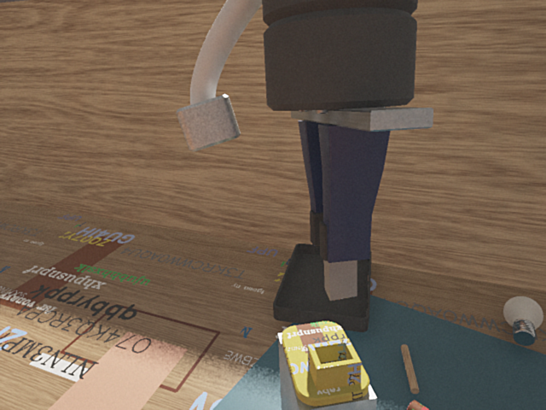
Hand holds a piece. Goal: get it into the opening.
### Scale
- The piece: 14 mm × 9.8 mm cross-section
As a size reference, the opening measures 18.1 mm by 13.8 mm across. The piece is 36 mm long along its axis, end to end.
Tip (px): [340, 293]
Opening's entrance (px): [333, 353]
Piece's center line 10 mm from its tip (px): [340, 277]
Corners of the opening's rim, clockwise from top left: [313, 347], [345, 342], [353, 359], [320, 364]
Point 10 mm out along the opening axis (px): [333, 337]
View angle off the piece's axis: 52.5°
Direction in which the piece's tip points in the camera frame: [0.08, 0.91, 0.41]
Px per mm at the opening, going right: 1.9
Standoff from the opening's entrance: 34.9 mm
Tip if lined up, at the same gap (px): [333, 296]
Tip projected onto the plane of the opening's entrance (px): [340, 349]
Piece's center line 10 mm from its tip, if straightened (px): [340, 276]
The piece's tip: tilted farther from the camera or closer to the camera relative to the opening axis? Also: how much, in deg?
6.2° farther
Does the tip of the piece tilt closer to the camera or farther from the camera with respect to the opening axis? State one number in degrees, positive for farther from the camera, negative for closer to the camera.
6.2
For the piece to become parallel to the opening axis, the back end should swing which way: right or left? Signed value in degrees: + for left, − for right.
-0.8
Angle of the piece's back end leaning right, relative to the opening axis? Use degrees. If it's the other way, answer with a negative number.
-0.8
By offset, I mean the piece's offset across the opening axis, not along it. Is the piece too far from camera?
Yes
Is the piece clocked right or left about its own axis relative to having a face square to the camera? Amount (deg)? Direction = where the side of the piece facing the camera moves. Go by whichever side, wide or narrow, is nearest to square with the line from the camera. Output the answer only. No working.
17.3° right
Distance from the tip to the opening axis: 4.9 mm
